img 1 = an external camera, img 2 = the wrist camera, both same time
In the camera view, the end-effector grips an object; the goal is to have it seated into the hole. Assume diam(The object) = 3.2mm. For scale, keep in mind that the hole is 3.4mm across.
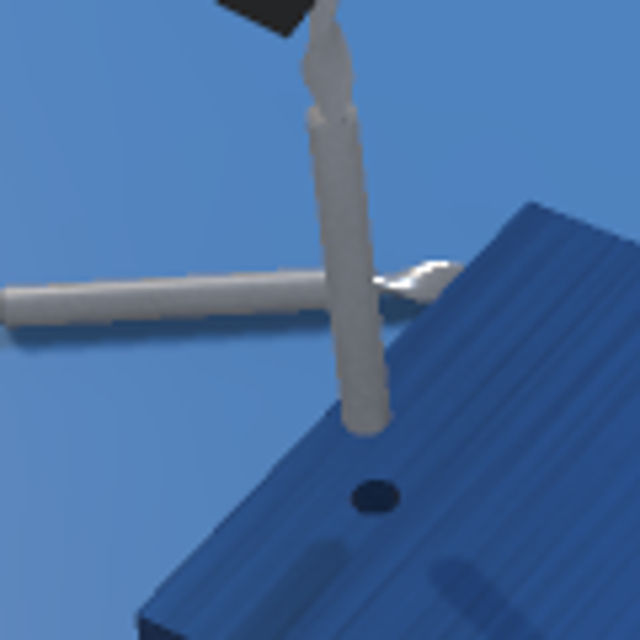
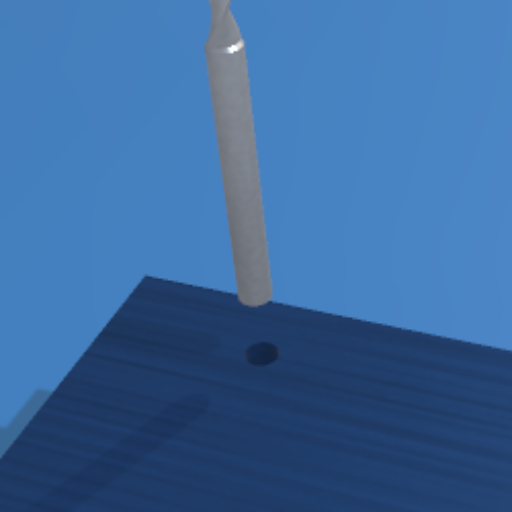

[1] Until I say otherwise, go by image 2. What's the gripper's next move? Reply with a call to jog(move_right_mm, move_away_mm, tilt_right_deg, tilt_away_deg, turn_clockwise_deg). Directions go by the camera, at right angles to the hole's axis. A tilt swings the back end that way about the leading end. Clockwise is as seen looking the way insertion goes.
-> jog(-0.1, 0.0, 0, 0, 0)
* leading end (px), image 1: (367, 421)
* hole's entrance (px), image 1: (375, 497)
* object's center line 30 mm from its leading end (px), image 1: (326, 69)
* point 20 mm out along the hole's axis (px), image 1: (349, 278)
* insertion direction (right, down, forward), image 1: [0.09, 0.69, 0.71]
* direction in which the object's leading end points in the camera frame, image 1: [0.08, 0.70, 0.71]
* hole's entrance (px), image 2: (261, 353)
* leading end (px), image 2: (255, 297)
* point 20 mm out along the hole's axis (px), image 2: (239, 182)
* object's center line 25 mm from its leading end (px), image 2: (226, 59)
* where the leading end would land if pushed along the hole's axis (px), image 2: (262, 354)
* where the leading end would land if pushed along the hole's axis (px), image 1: (375, 496)
